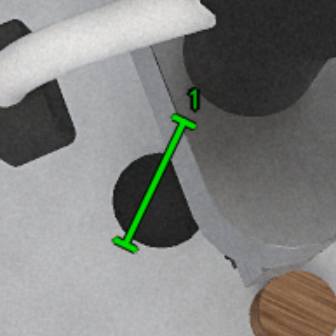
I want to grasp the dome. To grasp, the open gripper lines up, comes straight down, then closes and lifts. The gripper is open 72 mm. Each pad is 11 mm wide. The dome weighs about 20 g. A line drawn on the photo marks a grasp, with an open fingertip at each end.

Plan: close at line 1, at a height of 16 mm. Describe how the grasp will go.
It slips out of the fingers as they lift.
